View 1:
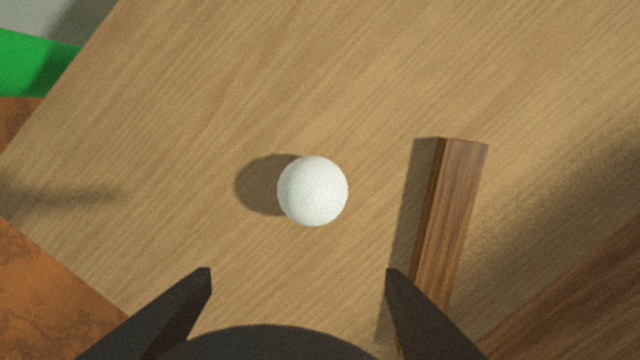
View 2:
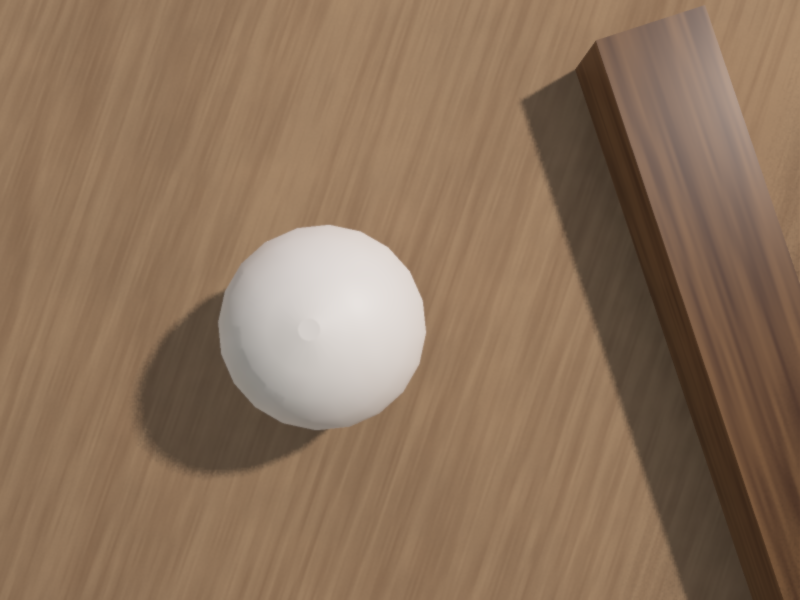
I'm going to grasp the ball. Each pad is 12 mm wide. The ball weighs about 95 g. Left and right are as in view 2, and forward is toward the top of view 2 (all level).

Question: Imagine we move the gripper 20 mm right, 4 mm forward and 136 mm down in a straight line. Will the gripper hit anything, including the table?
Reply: No.
